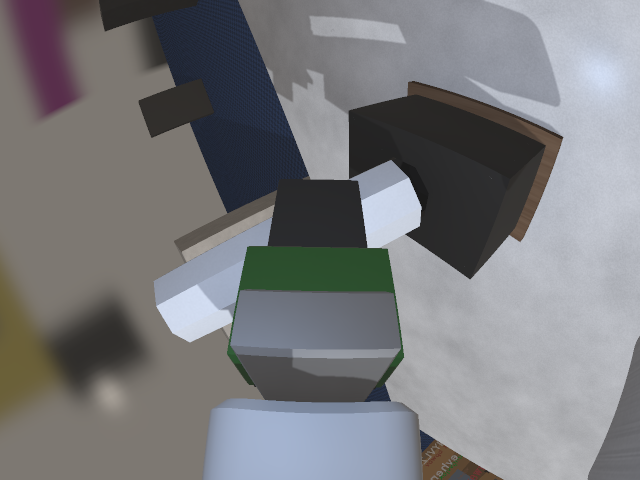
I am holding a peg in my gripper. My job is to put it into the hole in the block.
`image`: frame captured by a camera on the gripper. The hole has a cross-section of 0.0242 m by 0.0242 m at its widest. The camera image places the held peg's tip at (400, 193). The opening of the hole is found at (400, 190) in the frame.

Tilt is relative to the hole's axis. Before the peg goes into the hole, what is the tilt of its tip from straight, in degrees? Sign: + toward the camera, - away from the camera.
+21°
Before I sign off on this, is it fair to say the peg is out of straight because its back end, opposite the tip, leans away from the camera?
Yes
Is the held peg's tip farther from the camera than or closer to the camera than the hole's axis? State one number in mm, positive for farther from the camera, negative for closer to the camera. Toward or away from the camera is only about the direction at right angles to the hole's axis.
-7
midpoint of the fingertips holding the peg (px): (317, 223)
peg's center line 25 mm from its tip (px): (335, 226)
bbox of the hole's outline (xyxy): [376, 158, 428, 221]
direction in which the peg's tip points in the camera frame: [0.89, -0.45, 0.04]
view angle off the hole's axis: 46 deg
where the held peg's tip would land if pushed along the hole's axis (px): (414, 186)
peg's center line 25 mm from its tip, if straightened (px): (345, 224)
